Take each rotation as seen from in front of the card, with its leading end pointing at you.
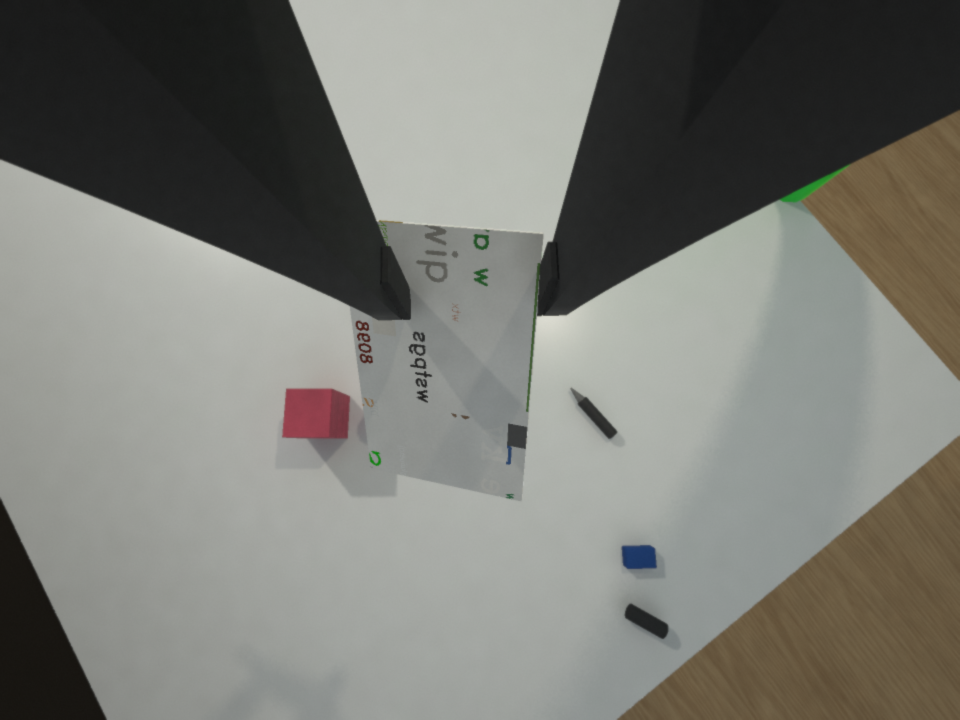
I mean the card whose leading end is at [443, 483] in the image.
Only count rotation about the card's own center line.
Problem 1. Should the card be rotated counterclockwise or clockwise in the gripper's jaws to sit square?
clockwise
